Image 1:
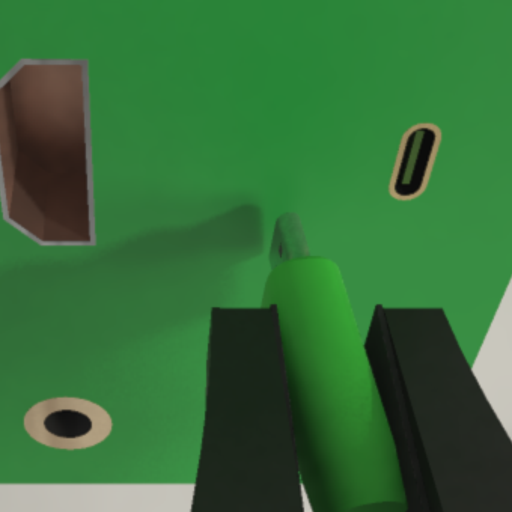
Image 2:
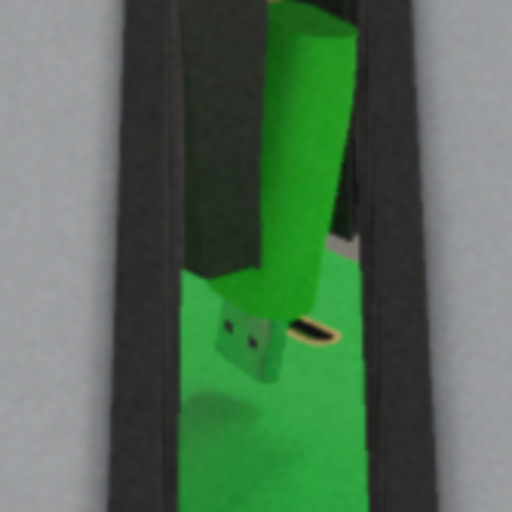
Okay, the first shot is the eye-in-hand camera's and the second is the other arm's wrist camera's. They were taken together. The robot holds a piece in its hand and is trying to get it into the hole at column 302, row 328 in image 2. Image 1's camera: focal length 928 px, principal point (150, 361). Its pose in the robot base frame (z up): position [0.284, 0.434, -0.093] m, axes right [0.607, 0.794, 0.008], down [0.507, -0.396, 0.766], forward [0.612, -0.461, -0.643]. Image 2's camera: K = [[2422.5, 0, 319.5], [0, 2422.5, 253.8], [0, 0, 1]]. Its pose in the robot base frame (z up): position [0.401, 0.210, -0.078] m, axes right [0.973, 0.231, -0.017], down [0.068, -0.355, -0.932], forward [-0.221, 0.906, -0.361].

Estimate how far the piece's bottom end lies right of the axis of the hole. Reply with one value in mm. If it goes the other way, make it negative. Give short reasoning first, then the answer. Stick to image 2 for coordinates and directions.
Tip at (245, 365), hole at (302, 328)
Gap along the axis ≈ 2.4 mm
Pushed straight in, it lands at (246, 389)
Its miss has a component of 56.9 px left
Scale that way ≈ 10.61 px/mm
Offset = 56.9 / 10.61 = 5.4 mm
Answer: -5.4
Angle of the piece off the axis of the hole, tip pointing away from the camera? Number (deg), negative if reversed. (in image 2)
1
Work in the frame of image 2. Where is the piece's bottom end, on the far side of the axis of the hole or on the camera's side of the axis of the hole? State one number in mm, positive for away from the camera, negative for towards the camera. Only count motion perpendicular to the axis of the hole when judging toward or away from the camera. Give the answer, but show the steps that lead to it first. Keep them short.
Image 2: tip at (245, 365), hole at (302, 328)
Image 1: tip at (283, 236), hole at (414, 162)
Let g be the gap along the axis, d the offset away from image 2's camera, and s the offset to the right in image 2
s ≈ -5.4 mm
In image 2 it looks -3.3 mm out along the axis: 0.92 g + 0.39 d = -3.3
In image 1 it looks -14.9 mm across the axis (right is positive): 0.89 d + 0.46 s = -14.9
Solving: g = 2.3 mm, d = -14.0 mm
Answer: -14.0
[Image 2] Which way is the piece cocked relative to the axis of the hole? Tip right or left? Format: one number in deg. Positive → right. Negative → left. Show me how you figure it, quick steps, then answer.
Tip at (245, 365)
30 mm back along its center line: (299, 55)
If it were straight, that would be at (236, 48)
The difference has a component of 63.4 px right
At about 11.55 px/mm, that's 63.4 / 11.55 = 5.5 mm
Its tail end leans asin(5.5 / 30) = 11° that way, so its tip points left
Answer: -11
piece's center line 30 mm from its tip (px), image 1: (354, 491)
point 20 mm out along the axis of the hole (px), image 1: (457, 304)
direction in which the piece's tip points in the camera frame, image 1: [-0.14, -0.84, 0.53]
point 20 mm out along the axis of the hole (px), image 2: (297, 132)
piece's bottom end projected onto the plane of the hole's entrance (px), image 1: (280, 221)
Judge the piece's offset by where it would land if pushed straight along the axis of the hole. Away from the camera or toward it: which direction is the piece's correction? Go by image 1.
Toward the camera.
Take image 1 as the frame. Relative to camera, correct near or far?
Near
